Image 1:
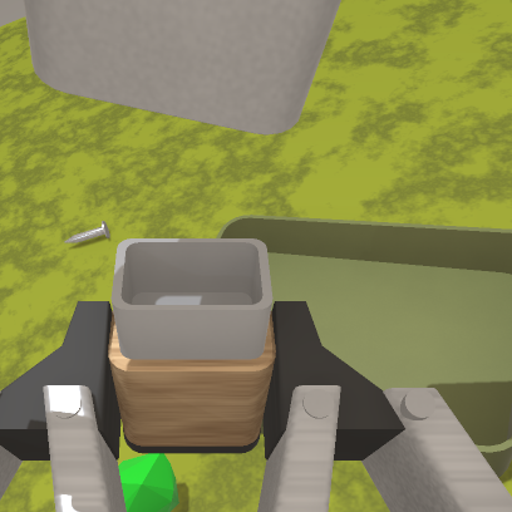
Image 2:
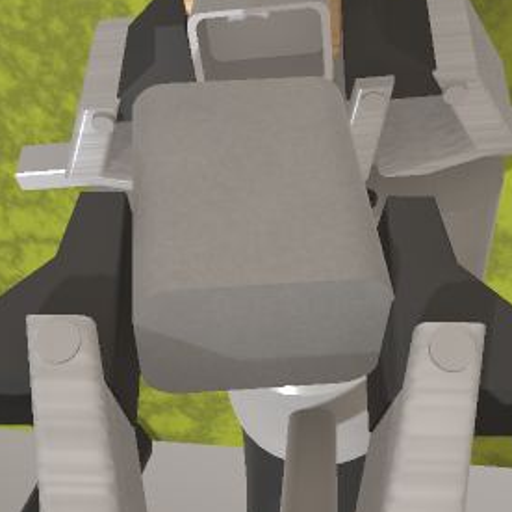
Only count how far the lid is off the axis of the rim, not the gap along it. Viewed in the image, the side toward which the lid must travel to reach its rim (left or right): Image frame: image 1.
Right
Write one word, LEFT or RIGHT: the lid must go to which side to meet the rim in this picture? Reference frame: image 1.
RIGHT
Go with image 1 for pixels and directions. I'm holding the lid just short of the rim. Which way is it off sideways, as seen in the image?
Left.
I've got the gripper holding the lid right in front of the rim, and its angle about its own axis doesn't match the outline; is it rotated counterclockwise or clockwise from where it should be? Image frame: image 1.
It's rotated 8° clockwise from where it should be.
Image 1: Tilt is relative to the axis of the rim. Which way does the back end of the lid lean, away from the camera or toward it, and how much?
Toward the camera, 9 degrees.
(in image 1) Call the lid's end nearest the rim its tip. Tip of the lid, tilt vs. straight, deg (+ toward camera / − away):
-9°
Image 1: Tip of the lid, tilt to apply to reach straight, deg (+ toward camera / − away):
9°
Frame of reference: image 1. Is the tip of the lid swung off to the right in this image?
No.
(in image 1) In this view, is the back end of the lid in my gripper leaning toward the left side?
No
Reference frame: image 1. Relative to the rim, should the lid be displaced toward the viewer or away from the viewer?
Toward the viewer
